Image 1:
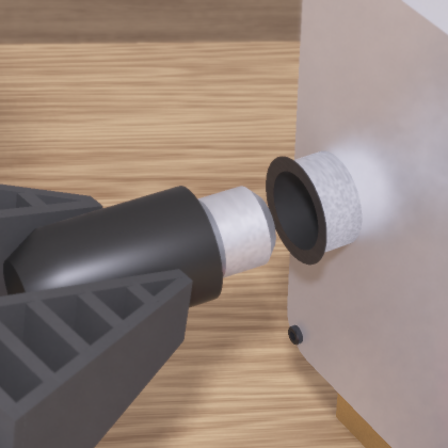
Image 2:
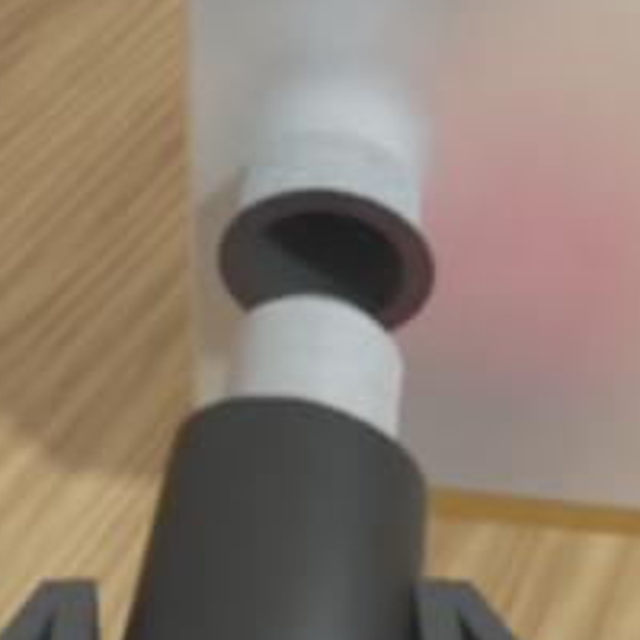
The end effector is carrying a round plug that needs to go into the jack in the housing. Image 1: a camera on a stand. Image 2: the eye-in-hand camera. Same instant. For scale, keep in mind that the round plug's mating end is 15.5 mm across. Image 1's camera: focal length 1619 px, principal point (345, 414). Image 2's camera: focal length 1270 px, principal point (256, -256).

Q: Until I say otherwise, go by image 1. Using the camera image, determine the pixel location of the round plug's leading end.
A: (262, 222)

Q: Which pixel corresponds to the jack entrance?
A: (295, 210)

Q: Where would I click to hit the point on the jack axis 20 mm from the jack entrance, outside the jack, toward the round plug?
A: (206, 241)

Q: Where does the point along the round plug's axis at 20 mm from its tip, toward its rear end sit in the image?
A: (167, 252)

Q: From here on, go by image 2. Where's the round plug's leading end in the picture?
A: (320, 333)

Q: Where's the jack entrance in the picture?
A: (325, 268)

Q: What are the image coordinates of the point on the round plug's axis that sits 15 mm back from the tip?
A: (295, 490)

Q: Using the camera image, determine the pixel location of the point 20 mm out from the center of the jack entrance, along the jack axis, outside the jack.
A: (311, 459)

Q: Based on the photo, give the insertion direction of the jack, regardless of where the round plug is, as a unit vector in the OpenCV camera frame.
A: [0.11, -0.45, 0.89]

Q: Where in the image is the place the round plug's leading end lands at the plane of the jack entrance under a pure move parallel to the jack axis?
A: (325, 268)

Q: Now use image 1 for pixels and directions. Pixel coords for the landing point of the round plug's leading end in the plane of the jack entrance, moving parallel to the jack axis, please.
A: (295, 211)

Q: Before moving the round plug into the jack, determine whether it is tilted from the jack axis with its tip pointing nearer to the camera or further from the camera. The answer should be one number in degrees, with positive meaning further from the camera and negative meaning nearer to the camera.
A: -5

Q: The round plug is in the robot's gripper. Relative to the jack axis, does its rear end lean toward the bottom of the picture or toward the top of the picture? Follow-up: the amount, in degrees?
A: 1° up
